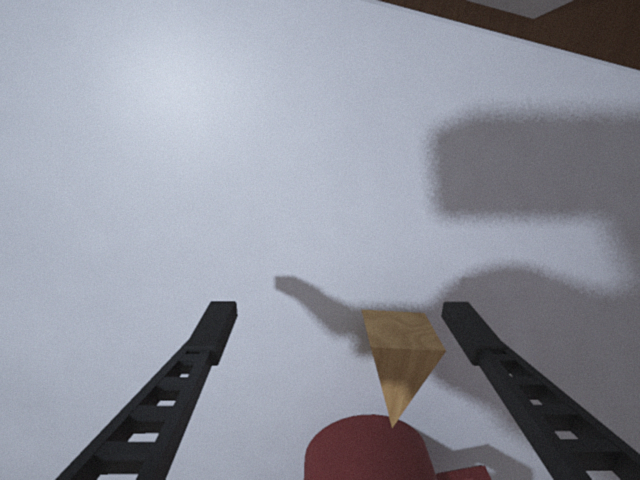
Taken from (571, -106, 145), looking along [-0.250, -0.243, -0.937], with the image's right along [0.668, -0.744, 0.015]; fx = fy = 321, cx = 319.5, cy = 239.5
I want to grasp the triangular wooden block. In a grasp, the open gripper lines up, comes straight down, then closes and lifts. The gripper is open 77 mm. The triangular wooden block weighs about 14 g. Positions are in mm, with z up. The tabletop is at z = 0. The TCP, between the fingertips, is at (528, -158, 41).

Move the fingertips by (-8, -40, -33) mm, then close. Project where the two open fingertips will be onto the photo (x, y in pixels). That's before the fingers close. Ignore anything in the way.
(306, 328) and (456, 328)

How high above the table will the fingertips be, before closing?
7 mm

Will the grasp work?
Yes.

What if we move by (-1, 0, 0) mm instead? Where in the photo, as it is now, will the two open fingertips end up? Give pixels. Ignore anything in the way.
(236, 309) and (440, 310)

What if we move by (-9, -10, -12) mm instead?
(250, 320) and (430, 320)

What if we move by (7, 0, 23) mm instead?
(234, 335) and (488, 335)

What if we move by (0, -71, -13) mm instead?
(367, 381) and (530, 380)

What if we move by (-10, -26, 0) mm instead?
(275, 361) and (465, 361)

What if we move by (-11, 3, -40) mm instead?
(238, 275) and (392, 276)
